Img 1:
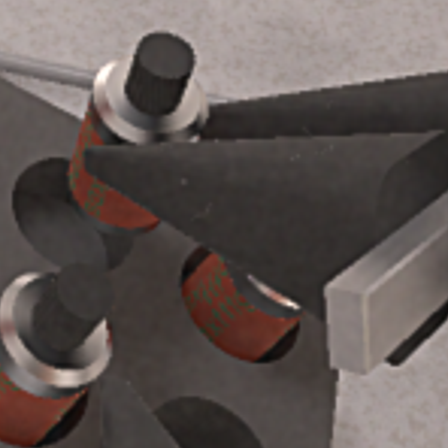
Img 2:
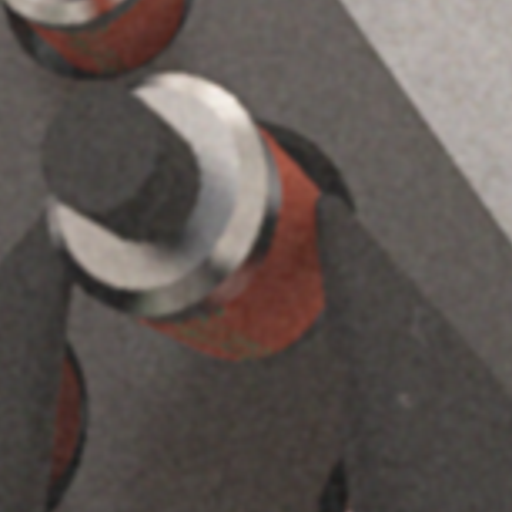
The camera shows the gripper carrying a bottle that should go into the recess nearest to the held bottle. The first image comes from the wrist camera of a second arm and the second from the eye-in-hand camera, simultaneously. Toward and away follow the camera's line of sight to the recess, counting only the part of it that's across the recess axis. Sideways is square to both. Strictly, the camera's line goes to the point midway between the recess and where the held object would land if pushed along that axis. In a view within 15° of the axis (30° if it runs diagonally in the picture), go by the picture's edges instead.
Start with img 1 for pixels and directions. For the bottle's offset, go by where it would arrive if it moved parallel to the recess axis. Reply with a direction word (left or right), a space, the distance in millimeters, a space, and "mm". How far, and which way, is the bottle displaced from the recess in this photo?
right 5 mm
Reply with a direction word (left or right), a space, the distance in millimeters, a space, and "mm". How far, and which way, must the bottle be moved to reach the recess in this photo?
left 5 mm
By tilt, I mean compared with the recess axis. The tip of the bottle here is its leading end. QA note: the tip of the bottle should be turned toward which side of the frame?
Left
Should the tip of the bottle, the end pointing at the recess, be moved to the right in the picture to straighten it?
No
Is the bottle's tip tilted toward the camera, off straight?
No.
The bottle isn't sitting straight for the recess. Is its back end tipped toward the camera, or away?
Toward
